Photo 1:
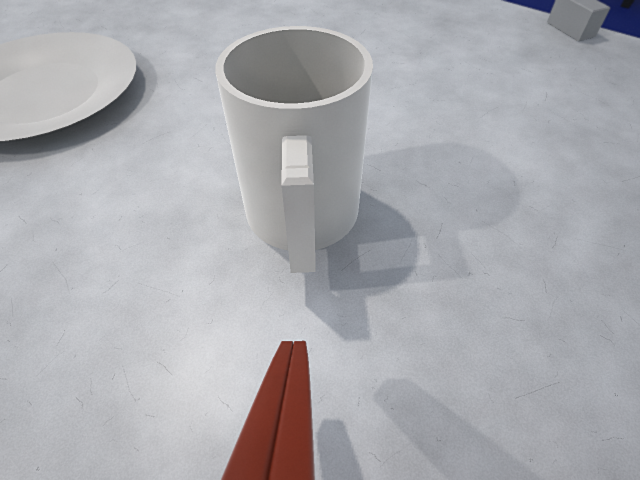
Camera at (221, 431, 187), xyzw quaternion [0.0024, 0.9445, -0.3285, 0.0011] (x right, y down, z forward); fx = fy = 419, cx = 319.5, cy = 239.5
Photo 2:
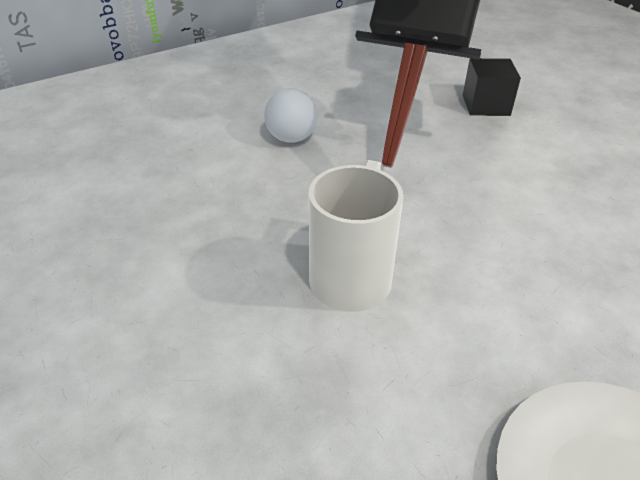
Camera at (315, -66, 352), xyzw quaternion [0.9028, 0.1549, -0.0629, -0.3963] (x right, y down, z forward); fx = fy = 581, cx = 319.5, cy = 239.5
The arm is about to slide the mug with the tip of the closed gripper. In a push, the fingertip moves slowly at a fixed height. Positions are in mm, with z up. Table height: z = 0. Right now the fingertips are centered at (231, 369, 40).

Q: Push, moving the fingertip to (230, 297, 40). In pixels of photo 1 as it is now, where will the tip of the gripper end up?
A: (300, 209)

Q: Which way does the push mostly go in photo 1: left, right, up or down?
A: up

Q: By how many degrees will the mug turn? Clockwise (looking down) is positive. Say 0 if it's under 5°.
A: 0
